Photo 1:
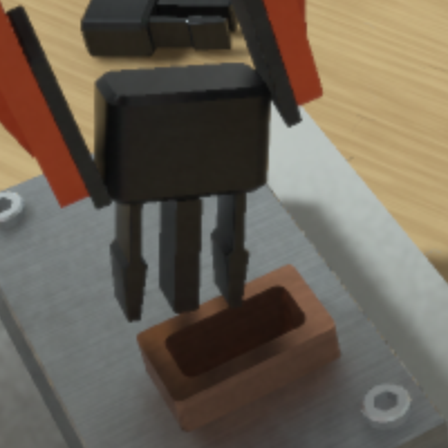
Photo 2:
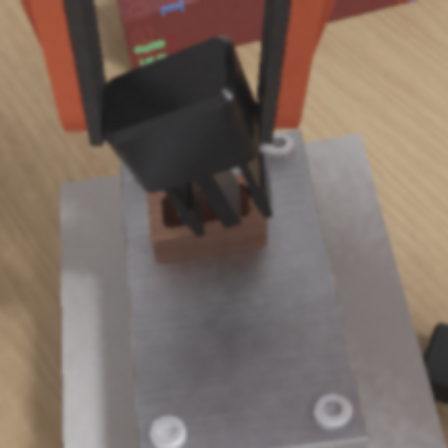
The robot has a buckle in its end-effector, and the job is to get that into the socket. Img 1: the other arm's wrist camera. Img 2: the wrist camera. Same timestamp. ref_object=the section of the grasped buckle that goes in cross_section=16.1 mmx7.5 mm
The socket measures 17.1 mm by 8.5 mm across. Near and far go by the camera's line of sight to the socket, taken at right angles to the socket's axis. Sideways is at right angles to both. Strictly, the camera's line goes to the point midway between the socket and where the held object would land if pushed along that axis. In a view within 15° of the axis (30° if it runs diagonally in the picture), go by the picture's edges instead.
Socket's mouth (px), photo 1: (235, 330)
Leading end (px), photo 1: (178, 300)
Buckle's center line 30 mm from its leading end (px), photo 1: (184, 82)
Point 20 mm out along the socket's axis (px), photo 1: (208, 220)
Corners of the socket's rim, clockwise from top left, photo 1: (160, 338), (281, 282), (310, 321), (187, 381)
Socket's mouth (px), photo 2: (205, 205)
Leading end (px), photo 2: (232, 208)
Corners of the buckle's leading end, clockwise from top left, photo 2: (195, 199), (270, 177), (273, 217), (196, 237)
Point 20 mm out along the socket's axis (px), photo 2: (195, 105)
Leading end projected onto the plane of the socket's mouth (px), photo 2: (233, 223)
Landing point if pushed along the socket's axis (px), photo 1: (183, 319)
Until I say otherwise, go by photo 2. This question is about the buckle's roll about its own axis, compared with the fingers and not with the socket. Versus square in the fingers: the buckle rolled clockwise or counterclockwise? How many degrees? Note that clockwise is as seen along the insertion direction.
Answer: Counterclockwise, 3 deg
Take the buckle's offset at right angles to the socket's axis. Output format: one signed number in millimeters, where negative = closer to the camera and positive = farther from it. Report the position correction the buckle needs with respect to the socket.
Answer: 5
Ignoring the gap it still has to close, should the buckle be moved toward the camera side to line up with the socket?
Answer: No
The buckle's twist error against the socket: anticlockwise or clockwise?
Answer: The twist error is clockwise.
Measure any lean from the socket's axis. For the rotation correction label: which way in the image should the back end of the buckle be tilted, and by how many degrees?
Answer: Right, 17°
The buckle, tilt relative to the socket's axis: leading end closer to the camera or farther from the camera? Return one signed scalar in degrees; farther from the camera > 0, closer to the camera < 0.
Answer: 14
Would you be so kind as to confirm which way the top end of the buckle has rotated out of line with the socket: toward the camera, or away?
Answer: Toward
